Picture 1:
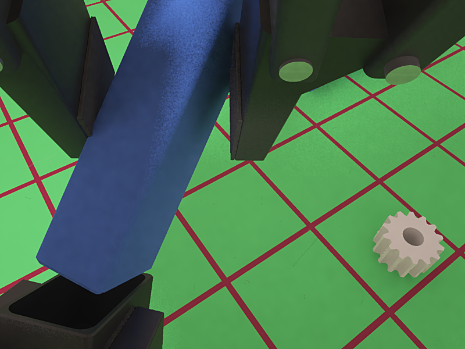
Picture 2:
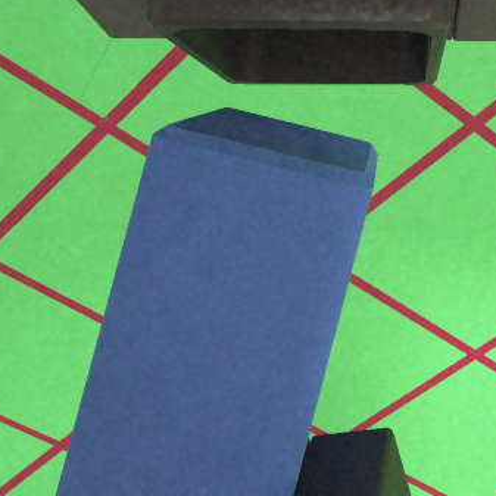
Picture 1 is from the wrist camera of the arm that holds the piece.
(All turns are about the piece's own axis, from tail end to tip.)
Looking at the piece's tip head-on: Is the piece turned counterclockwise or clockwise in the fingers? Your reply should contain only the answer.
Counterclockwise
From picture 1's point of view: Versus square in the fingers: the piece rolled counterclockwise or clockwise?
Clockwise
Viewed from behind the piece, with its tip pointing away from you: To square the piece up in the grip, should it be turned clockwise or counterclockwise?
Counterclockwise
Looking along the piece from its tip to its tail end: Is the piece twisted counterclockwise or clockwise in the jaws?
Counterclockwise
